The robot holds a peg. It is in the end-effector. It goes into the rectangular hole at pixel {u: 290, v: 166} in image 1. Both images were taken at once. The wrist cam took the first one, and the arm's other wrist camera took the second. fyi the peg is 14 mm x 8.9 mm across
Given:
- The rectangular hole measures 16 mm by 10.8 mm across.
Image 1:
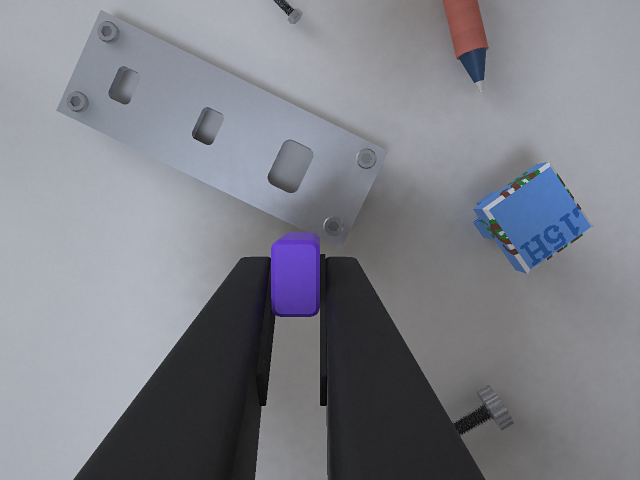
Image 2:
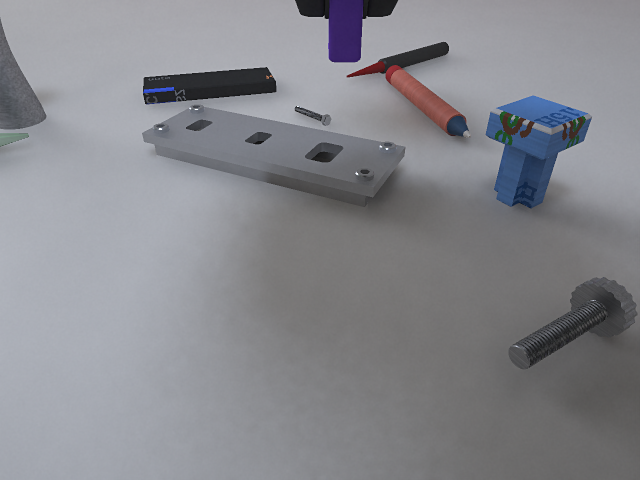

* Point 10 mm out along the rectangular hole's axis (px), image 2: [324, 127]
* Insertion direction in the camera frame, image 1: [0.00, -0.07, 1.00]
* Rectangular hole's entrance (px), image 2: [324, 152]
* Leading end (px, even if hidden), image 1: [301, 261]
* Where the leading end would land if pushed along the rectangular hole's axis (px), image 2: [340, 186]
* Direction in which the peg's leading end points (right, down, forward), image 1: [0.00, -0.07, 1.00]
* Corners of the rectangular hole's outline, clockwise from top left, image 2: [302, 157], [320, 141], [345, 146], [328, 163]
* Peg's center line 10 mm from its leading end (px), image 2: [344, 18]
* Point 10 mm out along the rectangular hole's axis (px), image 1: [288, 163]

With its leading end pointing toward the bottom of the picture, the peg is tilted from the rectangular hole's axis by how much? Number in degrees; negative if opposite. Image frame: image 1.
0.0
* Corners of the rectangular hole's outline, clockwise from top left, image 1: [286, 136], [316, 151], [294, 196], [264, 181]

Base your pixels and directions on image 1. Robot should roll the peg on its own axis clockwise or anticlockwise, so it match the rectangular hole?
clockwise

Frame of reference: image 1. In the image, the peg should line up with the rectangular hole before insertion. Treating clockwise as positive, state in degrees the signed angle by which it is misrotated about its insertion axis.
-25.9°
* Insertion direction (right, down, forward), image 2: [0.00, 0.81, 0.59]
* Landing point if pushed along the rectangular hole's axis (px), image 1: [306, 247]
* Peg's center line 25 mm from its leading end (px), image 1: [296, 276]

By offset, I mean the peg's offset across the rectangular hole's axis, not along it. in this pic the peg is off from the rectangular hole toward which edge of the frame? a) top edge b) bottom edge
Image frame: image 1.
b

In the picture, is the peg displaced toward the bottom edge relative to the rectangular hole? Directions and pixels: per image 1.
Yes
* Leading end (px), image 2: [343, 55]
